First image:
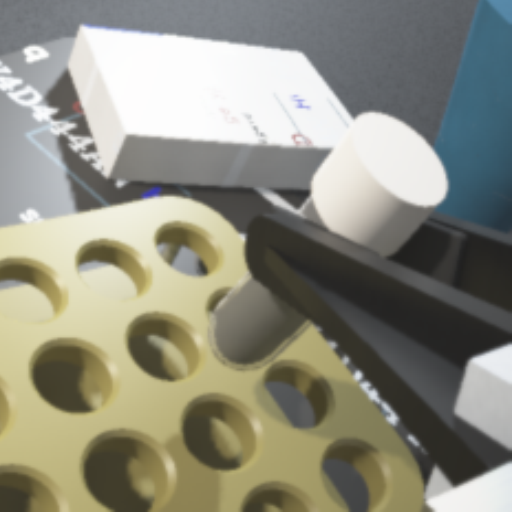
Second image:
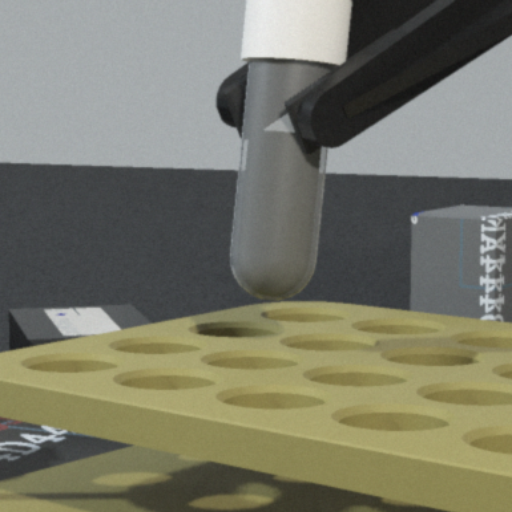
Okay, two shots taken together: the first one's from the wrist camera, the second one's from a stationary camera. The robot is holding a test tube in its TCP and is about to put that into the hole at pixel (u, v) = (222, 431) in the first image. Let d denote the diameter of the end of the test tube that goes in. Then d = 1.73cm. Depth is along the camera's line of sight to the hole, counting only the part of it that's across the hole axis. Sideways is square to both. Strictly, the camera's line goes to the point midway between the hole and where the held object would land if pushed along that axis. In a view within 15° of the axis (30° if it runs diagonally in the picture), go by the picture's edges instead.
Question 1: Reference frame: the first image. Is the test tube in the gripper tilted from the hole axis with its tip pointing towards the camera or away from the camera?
Away

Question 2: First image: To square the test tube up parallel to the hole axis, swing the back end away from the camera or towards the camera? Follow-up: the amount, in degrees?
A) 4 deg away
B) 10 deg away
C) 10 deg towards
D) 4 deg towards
A

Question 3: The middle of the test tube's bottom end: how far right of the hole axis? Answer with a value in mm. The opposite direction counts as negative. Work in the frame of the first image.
-10.9

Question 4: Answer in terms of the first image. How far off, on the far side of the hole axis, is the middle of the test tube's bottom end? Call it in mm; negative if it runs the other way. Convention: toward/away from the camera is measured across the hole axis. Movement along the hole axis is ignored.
9.7

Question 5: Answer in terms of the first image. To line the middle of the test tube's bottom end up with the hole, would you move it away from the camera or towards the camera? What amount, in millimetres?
Towards, 9.7 mm

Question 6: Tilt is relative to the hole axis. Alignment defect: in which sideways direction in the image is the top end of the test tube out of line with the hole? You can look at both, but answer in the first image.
Right

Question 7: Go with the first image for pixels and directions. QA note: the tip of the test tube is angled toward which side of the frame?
Left
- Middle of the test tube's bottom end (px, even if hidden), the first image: (227, 350)
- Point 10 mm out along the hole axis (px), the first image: (245, 406)
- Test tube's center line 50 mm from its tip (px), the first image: (366, 200)
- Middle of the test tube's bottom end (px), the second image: (269, 299)
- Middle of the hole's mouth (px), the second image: (329, 341)
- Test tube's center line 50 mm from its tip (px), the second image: (294, 51)
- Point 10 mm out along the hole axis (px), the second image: (329, 294)
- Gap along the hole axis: 10.1 mm
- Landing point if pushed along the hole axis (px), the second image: (268, 348)
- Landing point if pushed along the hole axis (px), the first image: (207, 377)

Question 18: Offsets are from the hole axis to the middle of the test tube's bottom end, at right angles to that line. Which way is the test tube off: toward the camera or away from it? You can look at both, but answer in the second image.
Toward the camera, 8.0 mm.

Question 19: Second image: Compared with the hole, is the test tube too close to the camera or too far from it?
Too close

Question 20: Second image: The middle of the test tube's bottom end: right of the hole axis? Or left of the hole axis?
Left

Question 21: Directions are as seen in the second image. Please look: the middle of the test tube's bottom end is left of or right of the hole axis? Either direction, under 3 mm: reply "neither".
Left

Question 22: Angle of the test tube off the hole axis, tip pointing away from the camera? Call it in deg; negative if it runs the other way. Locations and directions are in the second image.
-6
